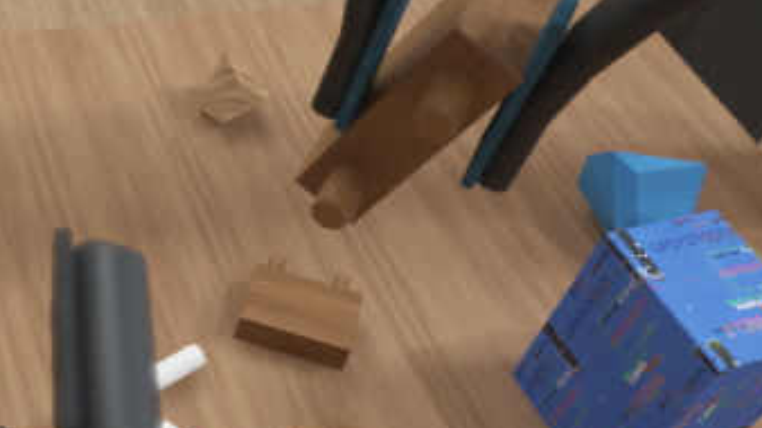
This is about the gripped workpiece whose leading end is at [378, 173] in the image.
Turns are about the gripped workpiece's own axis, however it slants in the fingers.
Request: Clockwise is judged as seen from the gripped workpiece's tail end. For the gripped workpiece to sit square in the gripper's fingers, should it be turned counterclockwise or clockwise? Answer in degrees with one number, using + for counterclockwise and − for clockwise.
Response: -18.1
